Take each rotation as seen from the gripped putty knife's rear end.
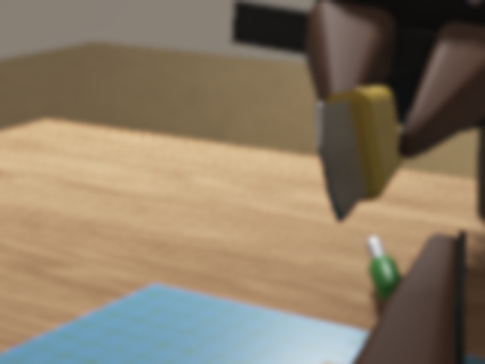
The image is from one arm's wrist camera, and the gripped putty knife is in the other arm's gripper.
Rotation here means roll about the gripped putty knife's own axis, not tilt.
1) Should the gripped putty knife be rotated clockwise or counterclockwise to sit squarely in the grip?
Counterclockwise
